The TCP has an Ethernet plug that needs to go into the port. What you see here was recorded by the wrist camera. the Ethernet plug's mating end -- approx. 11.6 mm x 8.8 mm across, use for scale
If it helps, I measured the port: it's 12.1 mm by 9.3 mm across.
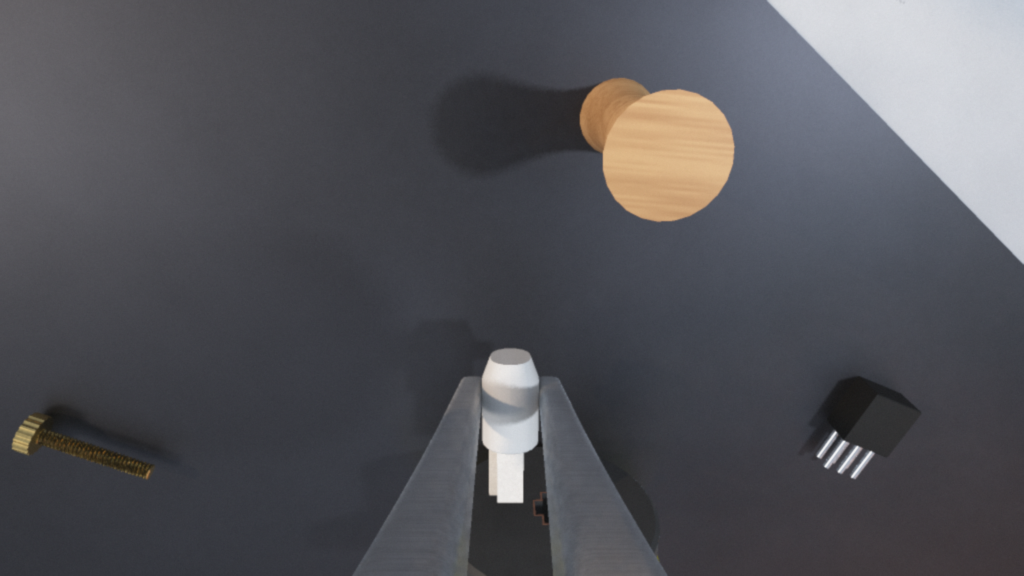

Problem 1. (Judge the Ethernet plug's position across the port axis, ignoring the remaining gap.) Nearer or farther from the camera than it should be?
nearer
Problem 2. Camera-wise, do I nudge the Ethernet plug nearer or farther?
farther
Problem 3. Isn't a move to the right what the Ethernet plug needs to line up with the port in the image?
Yes
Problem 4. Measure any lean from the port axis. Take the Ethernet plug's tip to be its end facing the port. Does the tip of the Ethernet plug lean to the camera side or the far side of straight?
It leans to the camera side, by 7°.
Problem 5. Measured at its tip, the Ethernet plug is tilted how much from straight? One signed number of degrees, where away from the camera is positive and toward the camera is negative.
-7°
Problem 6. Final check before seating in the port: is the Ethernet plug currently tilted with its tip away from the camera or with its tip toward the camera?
It is tilted with its tip 7° toward the camera.
